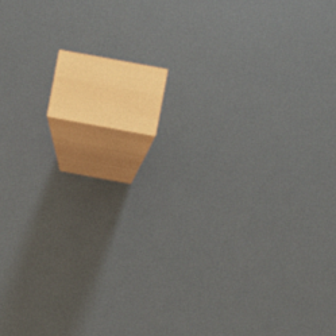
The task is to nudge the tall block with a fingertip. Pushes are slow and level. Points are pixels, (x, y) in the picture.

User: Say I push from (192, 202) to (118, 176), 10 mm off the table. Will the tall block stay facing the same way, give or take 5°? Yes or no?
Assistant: No
